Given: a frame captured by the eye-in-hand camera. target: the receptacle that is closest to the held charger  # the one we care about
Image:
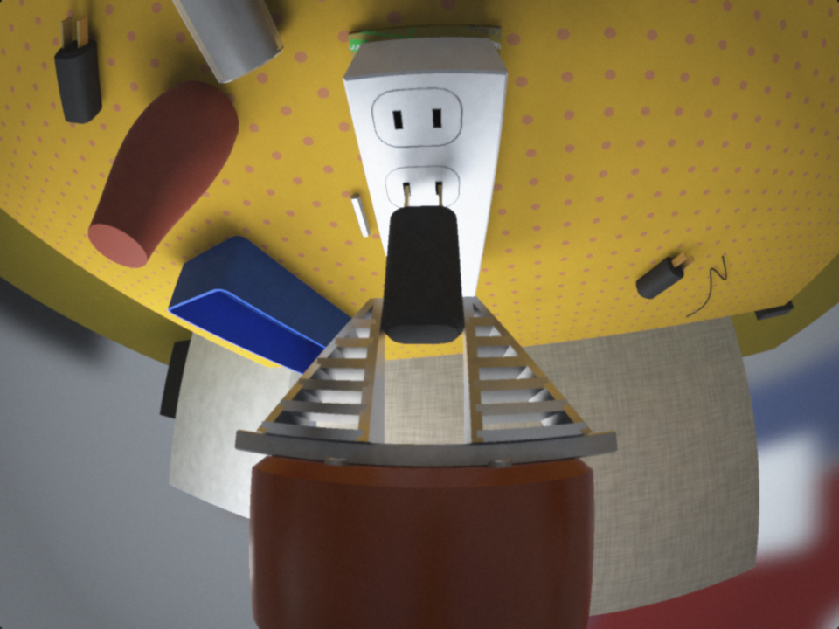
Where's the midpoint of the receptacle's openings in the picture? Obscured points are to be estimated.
x=422, y=188
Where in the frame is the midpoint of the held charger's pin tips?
x=423, y=190
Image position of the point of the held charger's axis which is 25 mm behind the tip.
x=423, y=239
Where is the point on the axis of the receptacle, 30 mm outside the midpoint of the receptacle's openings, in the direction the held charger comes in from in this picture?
x=422, y=248
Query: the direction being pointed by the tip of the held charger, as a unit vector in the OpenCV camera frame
[0.01, -0.90, 0.43]
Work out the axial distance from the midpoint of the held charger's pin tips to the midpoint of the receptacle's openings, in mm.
1.2
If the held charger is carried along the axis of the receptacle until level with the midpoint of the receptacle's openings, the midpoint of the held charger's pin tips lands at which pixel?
x=423, y=188
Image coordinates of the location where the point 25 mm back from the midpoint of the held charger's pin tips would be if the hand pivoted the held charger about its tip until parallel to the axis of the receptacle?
x=423, y=239
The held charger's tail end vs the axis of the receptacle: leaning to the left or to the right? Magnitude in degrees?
0 degrees
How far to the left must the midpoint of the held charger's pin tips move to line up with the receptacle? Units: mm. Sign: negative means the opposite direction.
0.4
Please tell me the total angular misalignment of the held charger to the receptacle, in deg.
0
